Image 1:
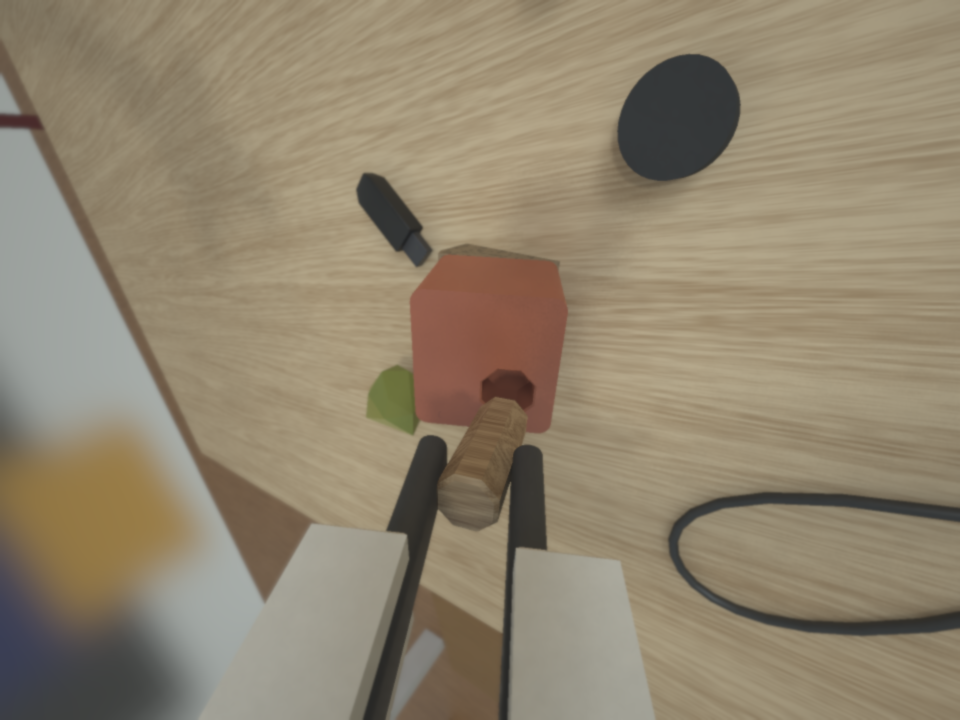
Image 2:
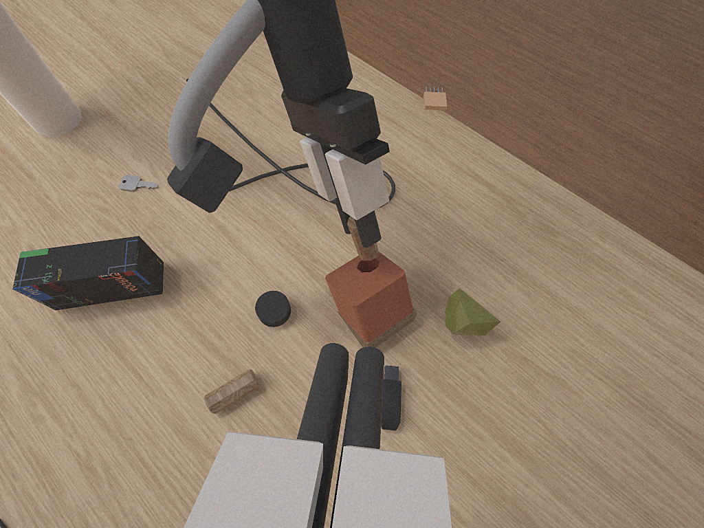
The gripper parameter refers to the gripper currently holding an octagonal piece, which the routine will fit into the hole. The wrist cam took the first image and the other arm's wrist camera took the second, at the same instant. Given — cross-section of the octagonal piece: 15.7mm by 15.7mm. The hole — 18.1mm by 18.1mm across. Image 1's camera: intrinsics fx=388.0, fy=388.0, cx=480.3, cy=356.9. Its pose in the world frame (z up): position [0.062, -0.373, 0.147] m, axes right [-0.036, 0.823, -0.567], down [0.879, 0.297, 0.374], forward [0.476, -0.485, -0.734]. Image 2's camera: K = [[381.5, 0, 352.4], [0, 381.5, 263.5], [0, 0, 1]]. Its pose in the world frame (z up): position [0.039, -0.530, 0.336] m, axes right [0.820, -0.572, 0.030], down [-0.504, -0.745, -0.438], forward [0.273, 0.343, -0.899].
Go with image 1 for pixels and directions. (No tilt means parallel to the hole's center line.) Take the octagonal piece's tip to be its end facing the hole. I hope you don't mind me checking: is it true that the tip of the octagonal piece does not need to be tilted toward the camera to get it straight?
No
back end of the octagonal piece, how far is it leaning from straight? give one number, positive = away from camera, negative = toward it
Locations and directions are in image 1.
-6°
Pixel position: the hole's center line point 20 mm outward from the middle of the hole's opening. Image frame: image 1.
[504, 430]
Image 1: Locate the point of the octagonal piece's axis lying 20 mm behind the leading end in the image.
[488, 453]
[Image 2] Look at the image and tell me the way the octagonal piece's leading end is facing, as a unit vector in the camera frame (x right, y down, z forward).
[0.23, 0.60, 0.77]
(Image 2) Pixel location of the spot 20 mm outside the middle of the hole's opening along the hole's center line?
[362, 246]
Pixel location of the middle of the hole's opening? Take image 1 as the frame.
[507, 393]
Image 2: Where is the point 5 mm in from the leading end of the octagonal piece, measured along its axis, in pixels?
[367, 250]
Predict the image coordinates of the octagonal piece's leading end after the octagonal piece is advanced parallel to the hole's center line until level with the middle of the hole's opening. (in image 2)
[371, 262]
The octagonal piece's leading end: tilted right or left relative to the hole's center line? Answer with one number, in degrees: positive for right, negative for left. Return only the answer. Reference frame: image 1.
10
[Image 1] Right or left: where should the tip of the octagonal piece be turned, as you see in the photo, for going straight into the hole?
left
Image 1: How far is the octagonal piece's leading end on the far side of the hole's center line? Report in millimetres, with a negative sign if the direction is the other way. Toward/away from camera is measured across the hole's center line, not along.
3
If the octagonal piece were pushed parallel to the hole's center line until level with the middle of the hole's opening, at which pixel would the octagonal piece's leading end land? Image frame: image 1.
[505, 401]
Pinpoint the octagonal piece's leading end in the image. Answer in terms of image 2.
[368, 253]
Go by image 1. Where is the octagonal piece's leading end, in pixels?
[503, 418]
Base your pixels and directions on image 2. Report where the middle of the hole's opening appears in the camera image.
[368, 264]
